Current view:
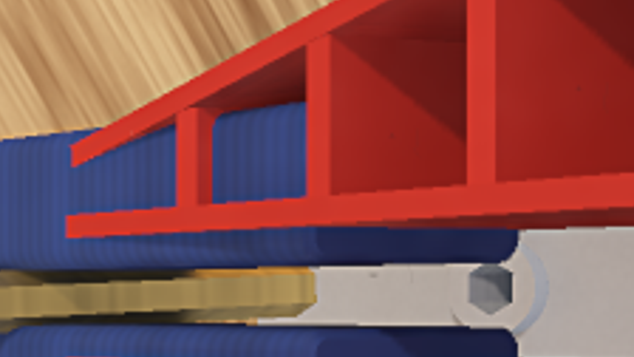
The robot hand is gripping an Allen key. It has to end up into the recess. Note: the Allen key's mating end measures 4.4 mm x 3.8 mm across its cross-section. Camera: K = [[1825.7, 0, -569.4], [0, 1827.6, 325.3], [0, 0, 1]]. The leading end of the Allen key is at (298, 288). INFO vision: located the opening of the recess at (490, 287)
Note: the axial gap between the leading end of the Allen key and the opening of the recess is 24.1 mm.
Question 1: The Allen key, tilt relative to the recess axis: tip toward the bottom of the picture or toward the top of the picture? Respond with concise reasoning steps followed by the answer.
Tip at (298, 288)
20 mm back along its center line: (93, 297)
If it were straight, that would be at (94, 289)
The difference has a component of 8.5 px toward the bottom of the picture
At about 13.69 px/mm, that's 8.5 / 13.69 = 0.6 mm
Its rear end leans asin(0.6 / 20) = 2° that way, so its tip points toward the top of the picture
Answer: up

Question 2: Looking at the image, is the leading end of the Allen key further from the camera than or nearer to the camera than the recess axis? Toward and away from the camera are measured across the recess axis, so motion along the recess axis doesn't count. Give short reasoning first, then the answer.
Tip at (298, 288), recess at (490, 287)
Gap along the axis ≈ 24.1 mm
Pushed straight in, it lands at (516, 287)
Its miss has a component of 26.2 px nearer to the camera
Scale that way ≈ 11.14 px/mm
Offset = 26.2 / 11.14 = 2.4 mm
Answer: nearer

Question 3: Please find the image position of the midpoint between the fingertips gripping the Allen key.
(42, 297)

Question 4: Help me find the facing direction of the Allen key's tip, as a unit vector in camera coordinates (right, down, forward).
[0.93, -0.04, 0.37]

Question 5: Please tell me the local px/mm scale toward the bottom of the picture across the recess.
12.0

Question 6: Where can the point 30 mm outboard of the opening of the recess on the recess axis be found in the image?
(216, 289)

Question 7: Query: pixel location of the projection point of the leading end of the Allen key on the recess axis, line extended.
(273, 288)
